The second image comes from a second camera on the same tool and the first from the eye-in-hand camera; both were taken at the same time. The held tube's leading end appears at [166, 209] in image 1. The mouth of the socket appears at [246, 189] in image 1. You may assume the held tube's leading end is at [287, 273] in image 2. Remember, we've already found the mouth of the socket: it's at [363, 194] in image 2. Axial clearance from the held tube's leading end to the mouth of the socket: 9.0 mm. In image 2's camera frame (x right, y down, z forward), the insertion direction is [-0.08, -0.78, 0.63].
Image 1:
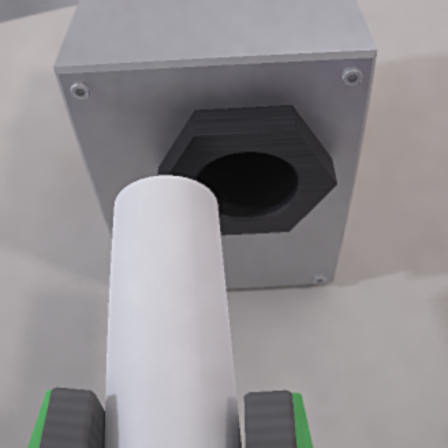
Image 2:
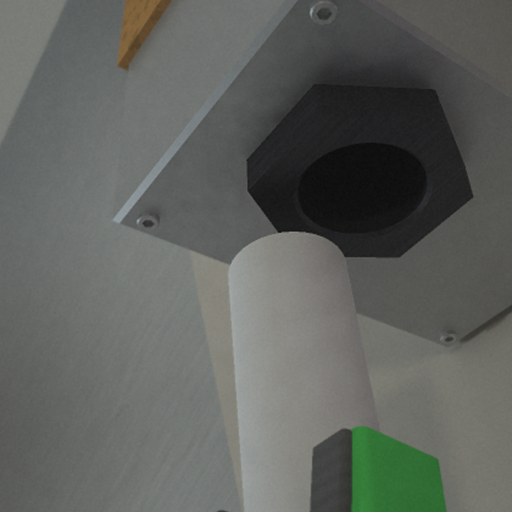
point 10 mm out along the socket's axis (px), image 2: [369, 234]
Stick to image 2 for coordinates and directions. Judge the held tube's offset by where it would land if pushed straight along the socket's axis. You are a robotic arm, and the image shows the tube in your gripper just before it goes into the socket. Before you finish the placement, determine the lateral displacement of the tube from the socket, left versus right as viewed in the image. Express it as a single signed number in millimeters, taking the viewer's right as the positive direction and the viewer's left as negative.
-16 mm
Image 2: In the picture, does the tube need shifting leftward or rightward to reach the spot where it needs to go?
It needs shifting rightward.
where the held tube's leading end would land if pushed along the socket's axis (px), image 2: [285, 237]
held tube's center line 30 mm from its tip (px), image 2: [306, 408]
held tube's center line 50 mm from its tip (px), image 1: [172, 436]
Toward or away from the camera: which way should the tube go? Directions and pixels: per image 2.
Toward the camera
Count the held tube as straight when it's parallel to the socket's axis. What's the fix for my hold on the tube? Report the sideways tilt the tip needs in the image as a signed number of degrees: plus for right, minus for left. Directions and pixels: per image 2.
3°
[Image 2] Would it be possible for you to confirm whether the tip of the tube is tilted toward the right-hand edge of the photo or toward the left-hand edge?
It is tilted toward the left-hand edge.
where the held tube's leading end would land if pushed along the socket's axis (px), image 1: [168, 178]
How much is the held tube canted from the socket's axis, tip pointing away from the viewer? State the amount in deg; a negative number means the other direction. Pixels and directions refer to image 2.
3
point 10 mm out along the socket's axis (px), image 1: [248, 223]
